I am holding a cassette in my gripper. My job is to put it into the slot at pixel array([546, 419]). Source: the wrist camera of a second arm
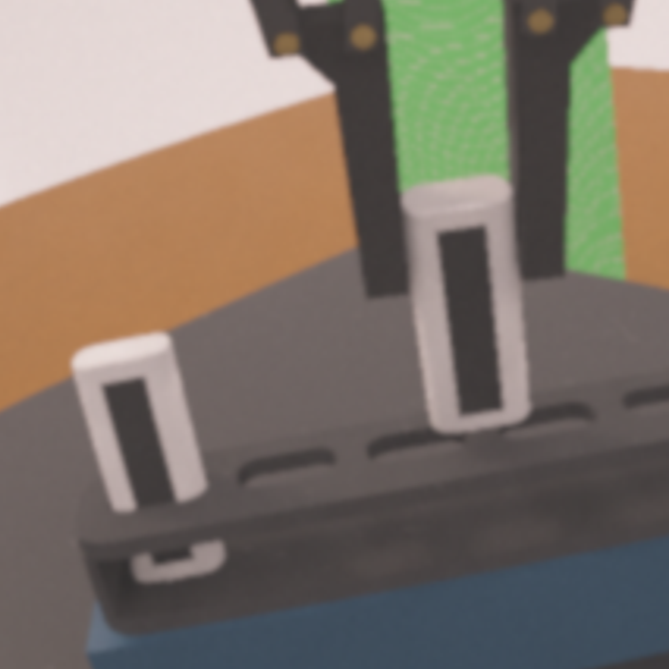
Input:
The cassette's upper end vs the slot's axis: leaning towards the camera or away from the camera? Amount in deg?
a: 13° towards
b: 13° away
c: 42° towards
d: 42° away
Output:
a

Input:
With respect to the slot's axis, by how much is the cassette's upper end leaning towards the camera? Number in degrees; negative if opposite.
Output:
13

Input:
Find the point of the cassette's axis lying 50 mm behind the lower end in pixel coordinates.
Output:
x=460, y=240

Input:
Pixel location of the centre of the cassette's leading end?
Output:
x=479, y=412

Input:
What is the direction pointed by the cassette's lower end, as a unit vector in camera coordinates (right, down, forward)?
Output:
[0.05, 0.76, 0.65]

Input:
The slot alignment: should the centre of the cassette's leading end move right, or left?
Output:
right

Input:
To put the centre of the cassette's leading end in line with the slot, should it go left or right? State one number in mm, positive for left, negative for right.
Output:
-16

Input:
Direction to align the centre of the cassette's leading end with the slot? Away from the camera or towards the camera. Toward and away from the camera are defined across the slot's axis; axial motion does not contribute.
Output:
away

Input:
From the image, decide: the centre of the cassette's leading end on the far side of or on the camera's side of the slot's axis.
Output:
camera's side

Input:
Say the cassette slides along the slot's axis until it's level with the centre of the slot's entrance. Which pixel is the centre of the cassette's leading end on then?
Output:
x=483, y=438

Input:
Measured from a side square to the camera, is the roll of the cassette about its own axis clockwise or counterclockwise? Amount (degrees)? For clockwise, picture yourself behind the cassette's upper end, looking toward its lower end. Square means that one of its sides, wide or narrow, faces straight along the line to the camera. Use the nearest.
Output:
counterclockwise, 4°

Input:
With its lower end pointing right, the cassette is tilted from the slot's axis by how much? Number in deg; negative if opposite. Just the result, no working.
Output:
-1
